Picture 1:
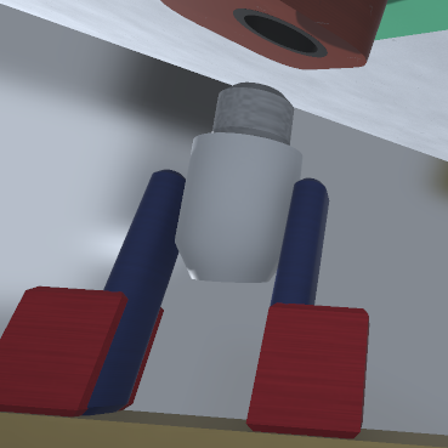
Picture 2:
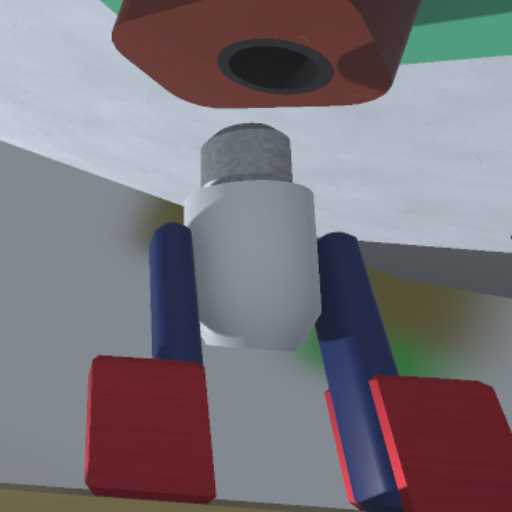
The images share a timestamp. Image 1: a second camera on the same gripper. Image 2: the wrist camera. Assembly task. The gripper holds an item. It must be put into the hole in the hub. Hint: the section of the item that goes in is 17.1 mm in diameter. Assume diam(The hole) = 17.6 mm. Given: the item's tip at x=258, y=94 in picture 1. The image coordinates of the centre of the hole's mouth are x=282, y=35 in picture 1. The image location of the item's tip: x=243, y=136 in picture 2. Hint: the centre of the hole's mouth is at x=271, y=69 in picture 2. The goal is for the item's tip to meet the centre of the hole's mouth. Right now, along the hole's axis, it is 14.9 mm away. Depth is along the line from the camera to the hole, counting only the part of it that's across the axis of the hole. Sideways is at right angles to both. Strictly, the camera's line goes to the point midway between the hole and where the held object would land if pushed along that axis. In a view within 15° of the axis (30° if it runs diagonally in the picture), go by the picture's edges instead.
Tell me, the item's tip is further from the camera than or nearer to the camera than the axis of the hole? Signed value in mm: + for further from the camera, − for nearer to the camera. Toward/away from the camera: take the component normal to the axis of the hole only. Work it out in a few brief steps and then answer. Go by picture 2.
Picture 2: tip at x=243, y=136, hole at x=271, y=69
Picture 1: tip at x=258, y=94, hole at x=282, y=35
Let g be the gap along the axis, d the offset away from picture 2's camera, and s the offset to the right in picture 2
s ≈ -1.0 mm
In picture 2 it looks 13.4 mm out along the axis: 0.9 g + 0.44 d = 13.4
In picture 1 it looks -0.7 mm across the axis (right is positive): 0.63 d + 0.78 s = -0.7
Solving: g = 14.8 mm, d = 0.1 mm
Answer: 0.1

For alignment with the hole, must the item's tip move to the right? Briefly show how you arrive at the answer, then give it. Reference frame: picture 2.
Tip at x=243, y=136, hole at x=271, y=69
Gap along the axis ≈ 14.9 mm
Pushed straight in, it lands at x=266, y=68
Its miss has a component of 5.0 px to the left
Scale that way ≈ 5.12 px/mm
Offset = 5.0 / 5.12 = 1.0 mm
Answer: yes

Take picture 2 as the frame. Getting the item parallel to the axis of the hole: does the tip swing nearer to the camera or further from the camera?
nearer
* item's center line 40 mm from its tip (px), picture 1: x=233, y=267
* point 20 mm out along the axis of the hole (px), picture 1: x=255, y=115
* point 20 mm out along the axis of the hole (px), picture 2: x=240, y=160
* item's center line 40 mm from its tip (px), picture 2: x=249, y=333
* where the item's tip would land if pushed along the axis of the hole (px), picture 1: x=278, y=34

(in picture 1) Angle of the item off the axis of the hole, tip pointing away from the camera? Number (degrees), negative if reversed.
18

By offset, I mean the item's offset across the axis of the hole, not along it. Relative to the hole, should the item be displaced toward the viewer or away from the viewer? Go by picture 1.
Toward the viewer

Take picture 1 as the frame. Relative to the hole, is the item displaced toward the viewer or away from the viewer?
Away from the viewer
